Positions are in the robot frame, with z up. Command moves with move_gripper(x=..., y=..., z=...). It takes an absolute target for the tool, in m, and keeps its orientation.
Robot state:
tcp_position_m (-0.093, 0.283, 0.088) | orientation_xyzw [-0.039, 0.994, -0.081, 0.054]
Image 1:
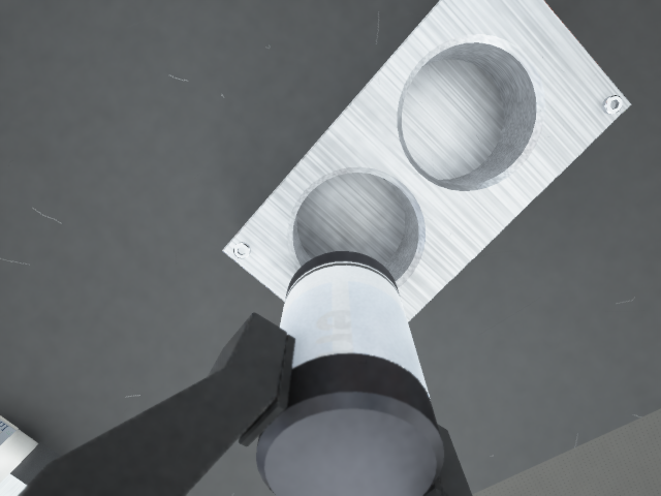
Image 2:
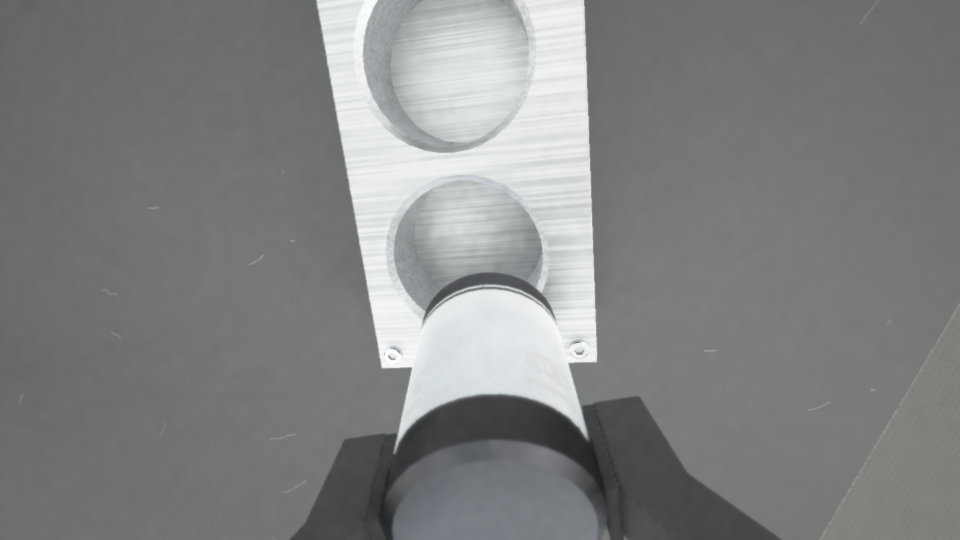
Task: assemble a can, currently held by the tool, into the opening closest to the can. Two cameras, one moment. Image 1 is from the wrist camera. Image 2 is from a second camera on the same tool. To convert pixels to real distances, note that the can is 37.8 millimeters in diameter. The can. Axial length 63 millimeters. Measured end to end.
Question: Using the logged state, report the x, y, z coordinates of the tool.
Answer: (-0.093, 0.283, 0.088)
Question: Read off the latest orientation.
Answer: [-0.039, 0.994, -0.081, 0.054]
